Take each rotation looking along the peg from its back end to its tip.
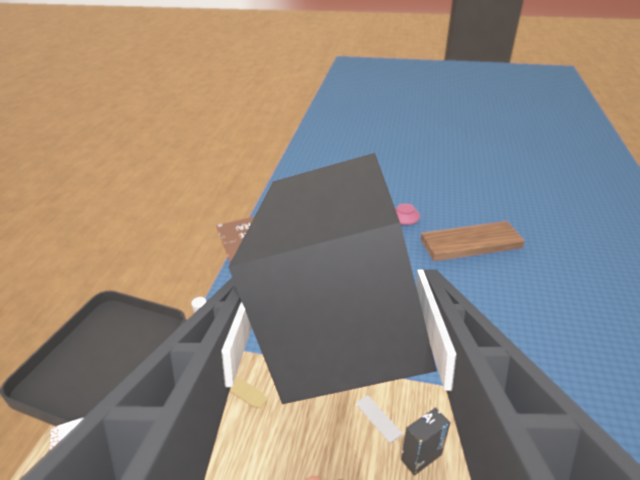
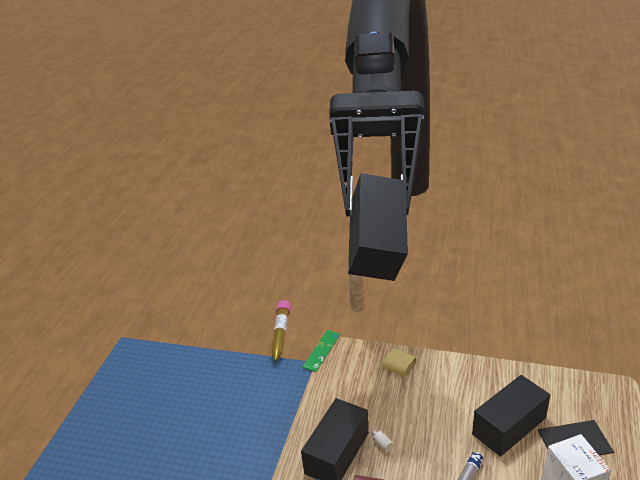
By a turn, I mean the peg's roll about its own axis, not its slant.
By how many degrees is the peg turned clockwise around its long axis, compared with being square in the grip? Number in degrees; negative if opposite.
-16

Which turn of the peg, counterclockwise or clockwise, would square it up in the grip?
Clockwise
